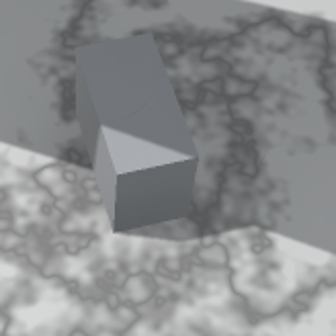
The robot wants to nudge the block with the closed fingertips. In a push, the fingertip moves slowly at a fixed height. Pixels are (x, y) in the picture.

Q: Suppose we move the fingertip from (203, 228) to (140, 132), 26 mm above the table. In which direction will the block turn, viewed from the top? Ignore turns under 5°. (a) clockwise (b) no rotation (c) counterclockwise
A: b
